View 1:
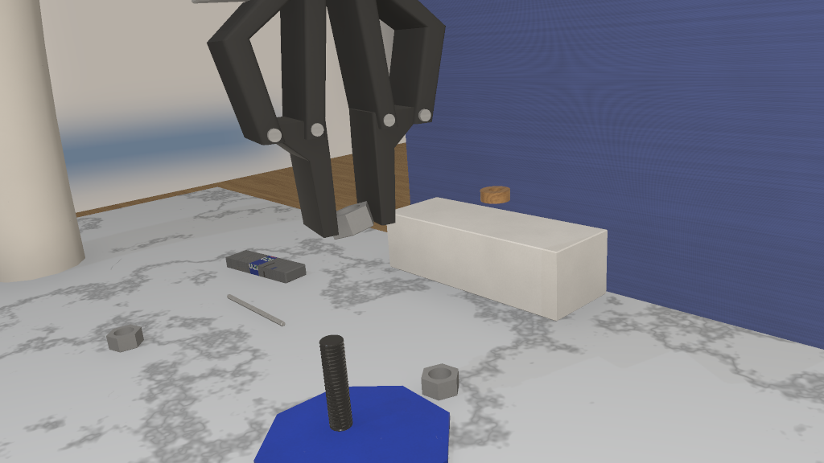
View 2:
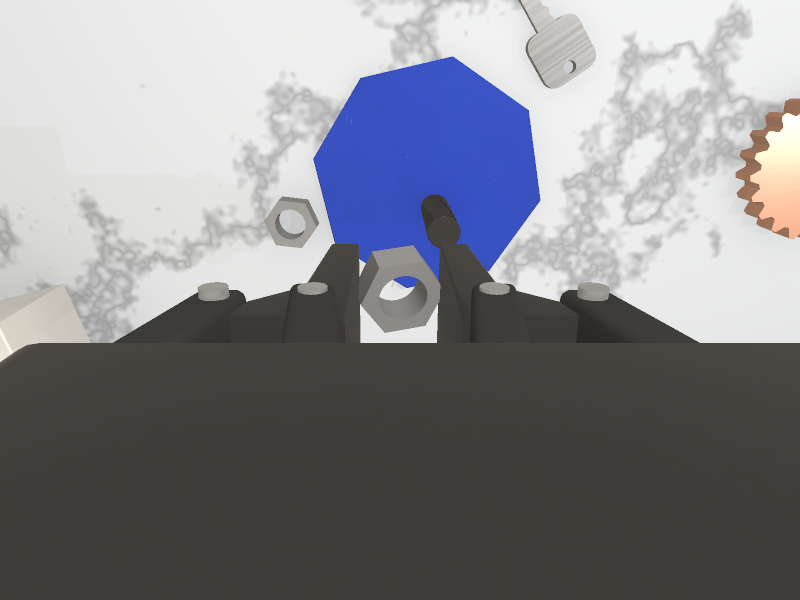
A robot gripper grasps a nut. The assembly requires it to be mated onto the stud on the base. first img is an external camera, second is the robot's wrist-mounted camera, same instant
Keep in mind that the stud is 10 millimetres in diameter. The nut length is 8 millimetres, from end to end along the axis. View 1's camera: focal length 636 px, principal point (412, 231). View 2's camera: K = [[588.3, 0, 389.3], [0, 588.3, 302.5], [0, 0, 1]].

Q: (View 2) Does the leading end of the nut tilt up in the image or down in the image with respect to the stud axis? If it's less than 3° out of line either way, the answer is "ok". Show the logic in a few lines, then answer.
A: Leading end at (394, 279)
10 mm back along its center line: (404, 301)
If it were straight, that would be at (394, 294)
The difference has a component of 7.8 px down in the image
At about 4.48 px/mm, that's 7.8 / 4.48 = 1.7 mm
Its back end leans asin(1.7 / 10) = 10° that way, so its leading end points up in the image
=> Up
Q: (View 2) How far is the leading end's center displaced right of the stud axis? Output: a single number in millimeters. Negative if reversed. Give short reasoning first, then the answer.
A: Leading end at (394, 279), stud at (444, 233)
Gap along the axis ≈ 42.5 mm
Pushed straight on, it lands at (393, 235)
Its miss has a component of 50.5 px left
Scale that way ≈ 3.41 px/mm
Offset = 50.5 / 3.41 = 14.8 mm
=> -14.8
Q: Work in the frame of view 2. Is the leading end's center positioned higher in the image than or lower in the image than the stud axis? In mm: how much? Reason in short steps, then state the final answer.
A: Leading end at (394, 279), stud at (444, 233)
Gap along the axis ≈ 42.5 mm
Pushed straight on, it lands at (393, 235)
Its miss has a component of 2.5 px down in the image
Scale that way ≈ 3.34 px/mm
Offset = 2.5 / 3.34 = 0.7 mm
=> Lower, 0.7 mm
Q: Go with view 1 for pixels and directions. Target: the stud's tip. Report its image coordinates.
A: (331, 339)
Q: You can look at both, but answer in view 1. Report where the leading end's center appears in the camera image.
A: (354, 230)
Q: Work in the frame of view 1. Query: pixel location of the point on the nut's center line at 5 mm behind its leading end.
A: (350, 218)
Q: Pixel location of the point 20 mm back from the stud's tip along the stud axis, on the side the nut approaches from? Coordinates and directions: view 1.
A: (325, 293)
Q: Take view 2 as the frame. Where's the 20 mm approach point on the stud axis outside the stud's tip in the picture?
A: (450, 250)
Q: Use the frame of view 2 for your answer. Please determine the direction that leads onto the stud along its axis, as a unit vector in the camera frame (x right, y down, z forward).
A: [0.00, -0.34, 0.94]
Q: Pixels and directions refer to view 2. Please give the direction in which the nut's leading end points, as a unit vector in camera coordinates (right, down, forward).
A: [-0.21, -0.49, 0.84]
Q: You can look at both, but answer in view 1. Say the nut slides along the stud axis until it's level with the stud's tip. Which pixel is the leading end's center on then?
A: (364, 329)
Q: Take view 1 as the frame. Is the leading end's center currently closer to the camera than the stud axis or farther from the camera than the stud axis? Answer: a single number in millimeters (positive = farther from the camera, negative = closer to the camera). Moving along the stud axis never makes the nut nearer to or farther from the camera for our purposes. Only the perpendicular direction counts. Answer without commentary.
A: +5.7
